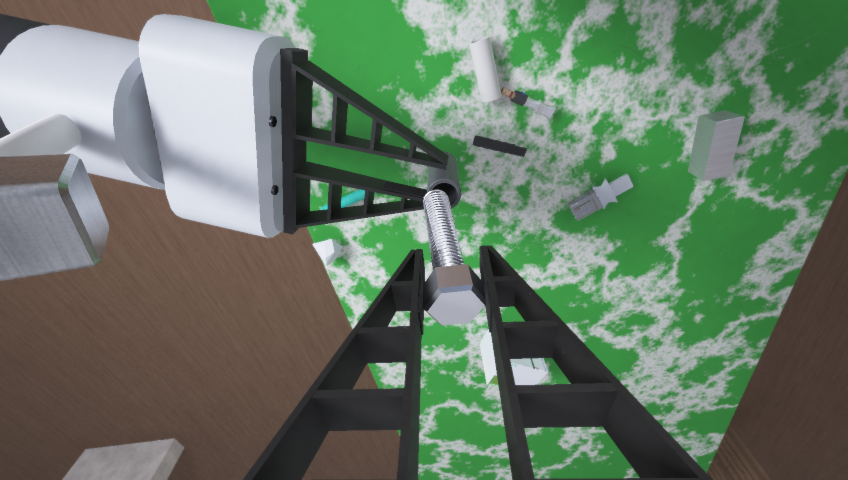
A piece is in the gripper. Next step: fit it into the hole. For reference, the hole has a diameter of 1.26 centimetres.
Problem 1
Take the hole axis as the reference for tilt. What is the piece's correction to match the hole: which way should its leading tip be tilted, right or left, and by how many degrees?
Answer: Right, 5.8 degrees

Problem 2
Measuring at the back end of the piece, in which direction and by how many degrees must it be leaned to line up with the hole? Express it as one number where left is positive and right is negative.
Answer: +5.8°

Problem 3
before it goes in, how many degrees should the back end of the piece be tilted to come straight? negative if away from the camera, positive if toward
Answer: +8.3°

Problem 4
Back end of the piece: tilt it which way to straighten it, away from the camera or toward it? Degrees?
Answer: Toward the camera, 8.3°

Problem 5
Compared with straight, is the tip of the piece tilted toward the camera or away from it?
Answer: The tip is tilted 8.3° toward the camera.

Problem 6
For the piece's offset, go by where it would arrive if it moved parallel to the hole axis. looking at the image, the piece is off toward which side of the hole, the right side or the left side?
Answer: the left side
